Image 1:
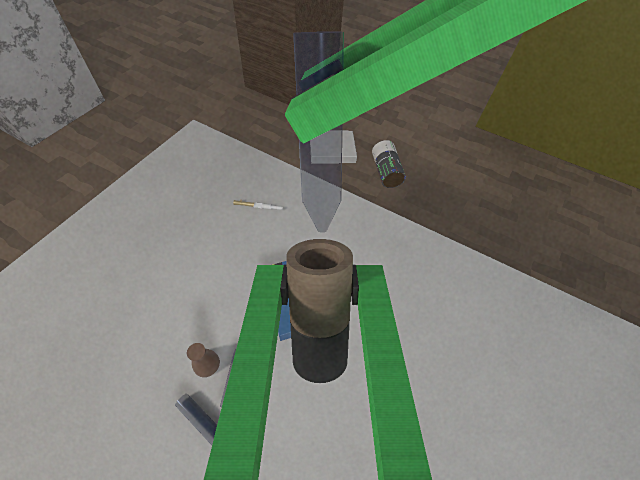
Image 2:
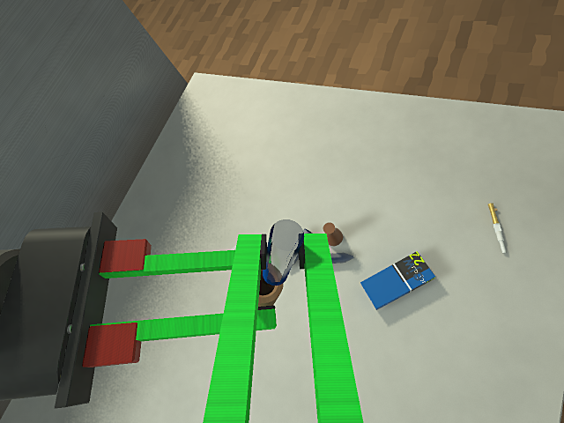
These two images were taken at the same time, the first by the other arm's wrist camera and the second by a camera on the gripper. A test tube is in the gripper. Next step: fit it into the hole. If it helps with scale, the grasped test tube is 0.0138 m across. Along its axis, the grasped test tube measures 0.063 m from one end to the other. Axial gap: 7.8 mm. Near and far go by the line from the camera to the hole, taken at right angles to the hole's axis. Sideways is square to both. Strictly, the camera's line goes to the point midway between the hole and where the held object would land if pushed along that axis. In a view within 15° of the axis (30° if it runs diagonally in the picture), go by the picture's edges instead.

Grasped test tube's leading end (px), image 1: [322, 230]
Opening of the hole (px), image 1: [319, 255]
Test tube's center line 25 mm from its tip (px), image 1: [321, 165]
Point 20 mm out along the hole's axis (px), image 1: [319, 205]
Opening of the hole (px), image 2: [263, 282]
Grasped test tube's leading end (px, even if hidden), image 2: [273, 279]
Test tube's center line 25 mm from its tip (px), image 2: [277, 265]
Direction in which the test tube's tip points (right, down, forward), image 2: [-0.12, 0.48, 0.87]
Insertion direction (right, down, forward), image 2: [-0.15, 0.46, 0.87]
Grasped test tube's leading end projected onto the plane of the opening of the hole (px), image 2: [271, 283]
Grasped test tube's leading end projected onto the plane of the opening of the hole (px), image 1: [322, 248]
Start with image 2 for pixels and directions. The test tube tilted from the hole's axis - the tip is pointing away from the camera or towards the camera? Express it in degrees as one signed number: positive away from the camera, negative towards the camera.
0
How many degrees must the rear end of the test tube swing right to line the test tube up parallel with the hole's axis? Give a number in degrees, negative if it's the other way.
+2
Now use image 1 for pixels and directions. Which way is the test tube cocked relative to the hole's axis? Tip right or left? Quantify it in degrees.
1° right
